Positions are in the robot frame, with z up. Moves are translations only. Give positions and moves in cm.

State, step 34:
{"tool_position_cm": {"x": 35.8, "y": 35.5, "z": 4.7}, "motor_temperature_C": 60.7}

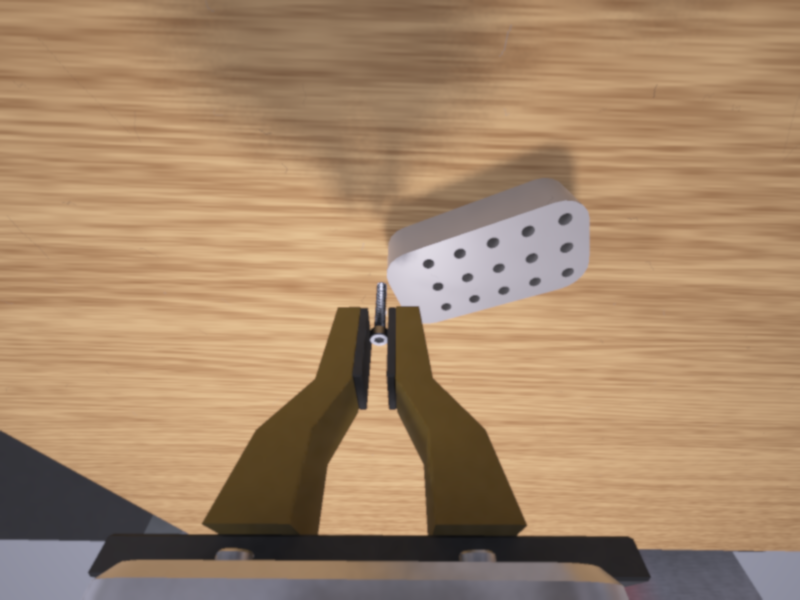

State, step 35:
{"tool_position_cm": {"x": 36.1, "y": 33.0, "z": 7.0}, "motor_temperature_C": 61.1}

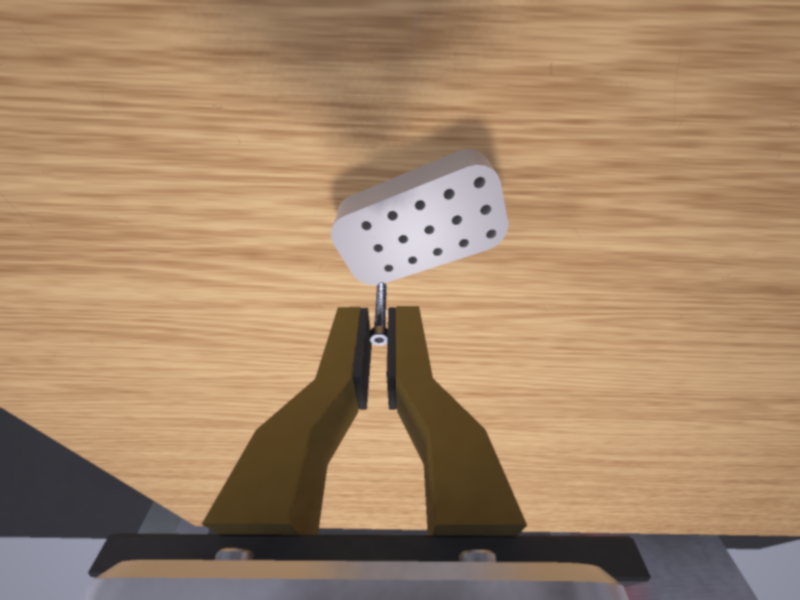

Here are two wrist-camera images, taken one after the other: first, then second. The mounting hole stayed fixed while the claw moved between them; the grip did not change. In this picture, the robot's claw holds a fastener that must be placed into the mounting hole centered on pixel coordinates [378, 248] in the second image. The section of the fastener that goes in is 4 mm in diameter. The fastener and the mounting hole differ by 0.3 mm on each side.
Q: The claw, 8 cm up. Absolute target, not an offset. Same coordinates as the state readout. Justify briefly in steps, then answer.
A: Now at {"x": 36.1, "y": 33.0, "z": 7.0}
Move by {"x": 0.0, "y": 0.0, "z": 8.0}
x: 36.1 + 0.0 = 36.1
y: 33.0 + 0.0 = 33.0
z: 7.0 + 8.0 = 15.0
Answer: {"x": 36.1, "y": 33.0, "z": 15.0}
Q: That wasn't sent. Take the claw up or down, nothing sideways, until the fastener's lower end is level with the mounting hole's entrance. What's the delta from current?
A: {"x": 0.0, "y": 0.0, "z": -3.0}
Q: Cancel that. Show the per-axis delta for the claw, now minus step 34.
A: {"x": 0.3, "y": -2.5, "z": 2.3}
